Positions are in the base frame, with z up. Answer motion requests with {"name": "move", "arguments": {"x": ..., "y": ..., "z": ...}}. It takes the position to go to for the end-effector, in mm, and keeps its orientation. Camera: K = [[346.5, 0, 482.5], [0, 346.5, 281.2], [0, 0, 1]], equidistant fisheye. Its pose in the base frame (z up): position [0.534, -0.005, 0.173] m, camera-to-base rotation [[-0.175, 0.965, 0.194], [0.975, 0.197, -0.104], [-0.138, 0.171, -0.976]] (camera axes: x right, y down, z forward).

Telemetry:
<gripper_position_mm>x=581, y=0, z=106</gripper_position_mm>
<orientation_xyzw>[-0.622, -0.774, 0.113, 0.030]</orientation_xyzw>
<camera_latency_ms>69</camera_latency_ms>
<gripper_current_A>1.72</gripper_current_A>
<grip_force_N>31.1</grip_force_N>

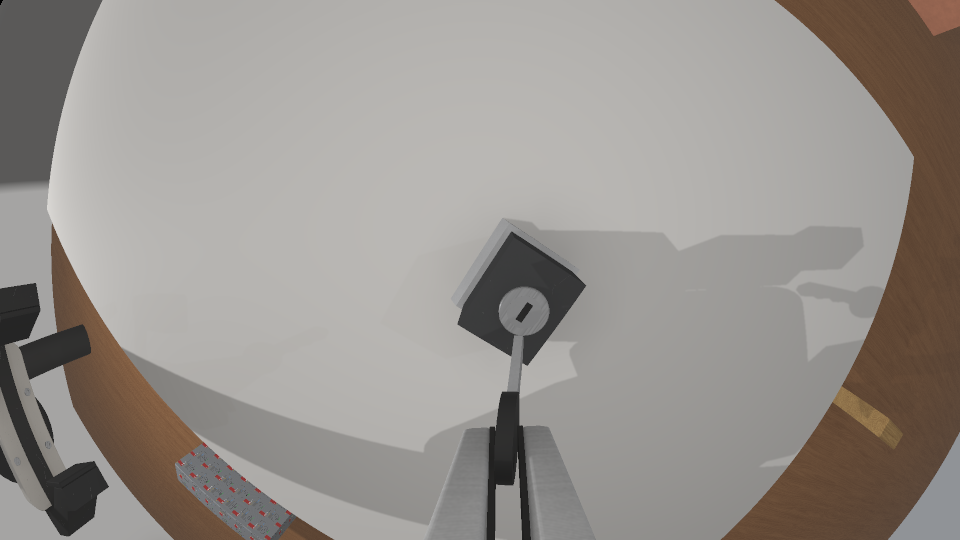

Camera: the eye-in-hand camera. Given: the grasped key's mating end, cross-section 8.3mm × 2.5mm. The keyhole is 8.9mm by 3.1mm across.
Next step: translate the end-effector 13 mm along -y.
{"name": "move", "arguments": {"x": 581, "y": -13, "z": 106}}
